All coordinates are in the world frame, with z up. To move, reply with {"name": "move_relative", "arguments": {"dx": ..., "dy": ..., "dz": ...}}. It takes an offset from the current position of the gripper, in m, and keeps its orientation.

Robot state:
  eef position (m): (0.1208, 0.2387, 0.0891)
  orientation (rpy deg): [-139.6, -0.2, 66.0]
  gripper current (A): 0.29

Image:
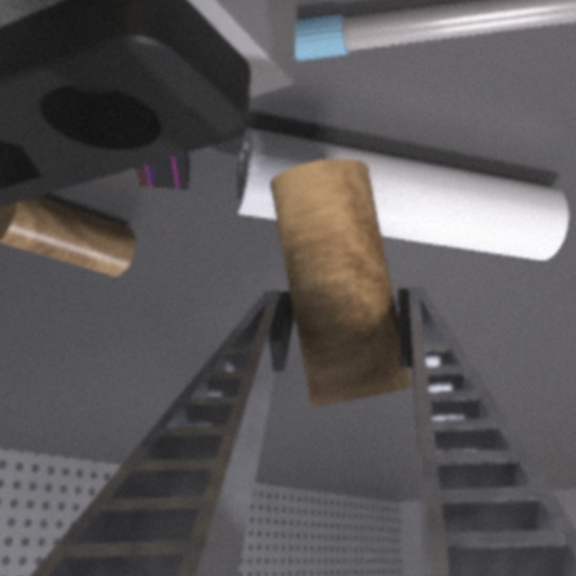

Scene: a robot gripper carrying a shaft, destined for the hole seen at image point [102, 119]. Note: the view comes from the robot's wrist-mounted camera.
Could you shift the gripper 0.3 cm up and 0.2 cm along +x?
{"name": "move_relative", "arguments": {"dx": 0.0020, "dy": 0.0000, "dz": 0.0030}}

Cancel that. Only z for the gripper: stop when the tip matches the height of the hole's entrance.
{"name": "move_relative", "arguments": {"dx": 0.0000, "dy": 0.0000, "dz": -0.0033}}

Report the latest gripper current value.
0.29 A
